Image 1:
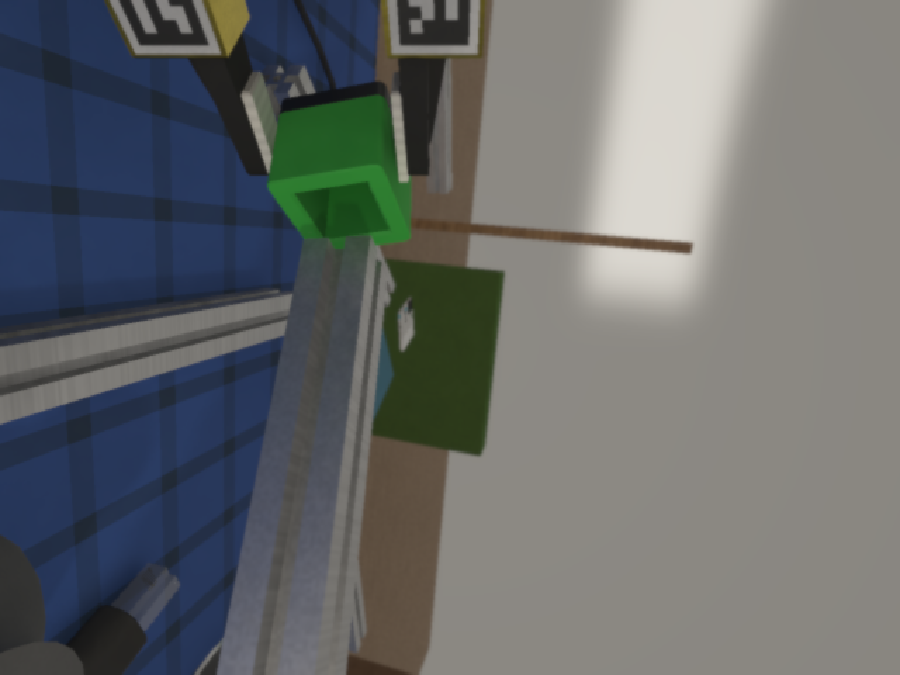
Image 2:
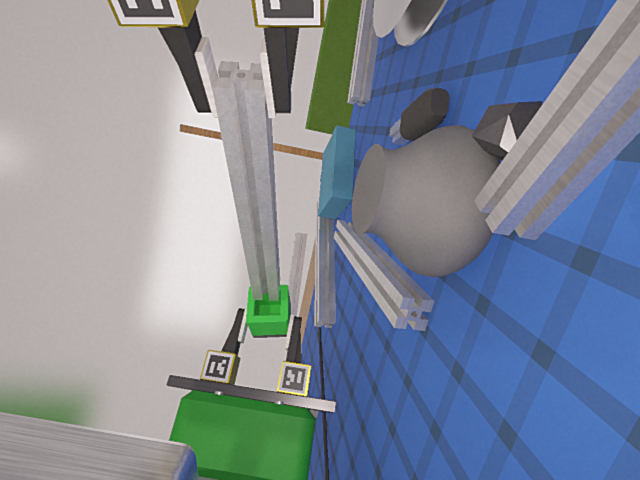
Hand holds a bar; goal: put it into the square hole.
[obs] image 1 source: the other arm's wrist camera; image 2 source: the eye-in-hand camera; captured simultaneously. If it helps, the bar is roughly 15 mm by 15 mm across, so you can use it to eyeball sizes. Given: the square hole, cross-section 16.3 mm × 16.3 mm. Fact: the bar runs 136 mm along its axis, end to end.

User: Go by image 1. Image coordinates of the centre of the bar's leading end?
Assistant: (347,257)

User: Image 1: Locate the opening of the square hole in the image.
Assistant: (344,215)

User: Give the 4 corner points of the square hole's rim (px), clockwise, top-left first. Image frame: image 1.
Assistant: (293,195), (366,184), (389,232), (324,241)

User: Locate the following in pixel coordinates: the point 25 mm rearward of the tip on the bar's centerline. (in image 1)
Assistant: (332,357)

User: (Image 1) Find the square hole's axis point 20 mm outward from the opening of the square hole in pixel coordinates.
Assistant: (337,290)

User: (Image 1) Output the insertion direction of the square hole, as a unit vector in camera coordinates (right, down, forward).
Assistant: [-0.03, -0.89, 0.45]

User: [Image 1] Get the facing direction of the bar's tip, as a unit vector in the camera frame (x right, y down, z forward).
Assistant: [0.03, -0.90, 0.44]

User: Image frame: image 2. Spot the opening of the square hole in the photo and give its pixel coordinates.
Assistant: (267,302)

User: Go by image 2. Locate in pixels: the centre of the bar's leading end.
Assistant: (267,289)

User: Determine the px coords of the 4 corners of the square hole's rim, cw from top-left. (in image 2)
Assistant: (255,291), (281,290), (280,314), (253,315)

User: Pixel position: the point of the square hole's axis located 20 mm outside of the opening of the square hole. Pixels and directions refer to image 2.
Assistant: (263,287)

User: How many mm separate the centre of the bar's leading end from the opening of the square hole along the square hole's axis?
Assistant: 8.1 mm

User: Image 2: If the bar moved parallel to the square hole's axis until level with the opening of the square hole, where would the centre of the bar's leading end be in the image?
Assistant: (268,295)

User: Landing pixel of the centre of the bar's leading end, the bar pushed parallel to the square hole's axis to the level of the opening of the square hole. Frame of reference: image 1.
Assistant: (349,229)

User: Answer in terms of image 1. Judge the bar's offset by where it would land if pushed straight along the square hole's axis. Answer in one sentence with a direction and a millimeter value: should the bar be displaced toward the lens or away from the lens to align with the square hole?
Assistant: It should be displaced 4.8 mm toward the lens.

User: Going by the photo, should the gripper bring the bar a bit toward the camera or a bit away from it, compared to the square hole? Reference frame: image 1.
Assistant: A bit toward the camera, 4.8 mm.

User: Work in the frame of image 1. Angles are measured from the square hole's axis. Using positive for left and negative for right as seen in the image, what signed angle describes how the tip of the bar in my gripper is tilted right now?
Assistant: -3°

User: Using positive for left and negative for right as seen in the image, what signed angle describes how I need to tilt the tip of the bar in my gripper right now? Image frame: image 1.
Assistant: 3°

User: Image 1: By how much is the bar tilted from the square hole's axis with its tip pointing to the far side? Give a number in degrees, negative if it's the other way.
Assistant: -1

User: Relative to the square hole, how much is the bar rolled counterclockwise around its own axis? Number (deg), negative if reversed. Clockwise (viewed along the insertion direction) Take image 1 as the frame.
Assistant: -3
